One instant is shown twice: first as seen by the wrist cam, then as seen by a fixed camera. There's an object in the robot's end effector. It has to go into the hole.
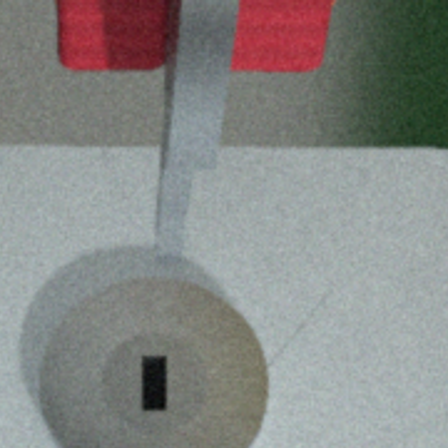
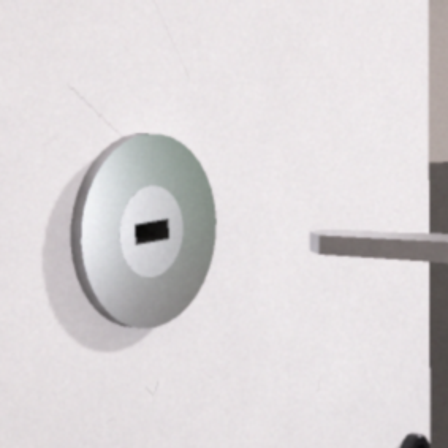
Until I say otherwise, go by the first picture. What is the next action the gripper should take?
It's lined up and straight, so slide it straight in.
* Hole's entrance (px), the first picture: [154, 382]
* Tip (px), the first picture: [167, 256]
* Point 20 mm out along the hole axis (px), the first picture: [162, 292]
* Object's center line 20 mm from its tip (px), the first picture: [180, 120]
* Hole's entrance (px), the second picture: [151, 231]
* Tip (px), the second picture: [314, 240]
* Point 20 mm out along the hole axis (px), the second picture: [270, 238]
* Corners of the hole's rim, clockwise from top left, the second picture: [134, 224], [168, 218], [169, 239], [135, 245]
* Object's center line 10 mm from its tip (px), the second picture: [385, 244]
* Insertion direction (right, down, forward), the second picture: [-0.63, -0.12, 0.77]
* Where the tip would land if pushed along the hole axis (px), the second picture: [151, 231]
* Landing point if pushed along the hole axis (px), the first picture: [155, 382]
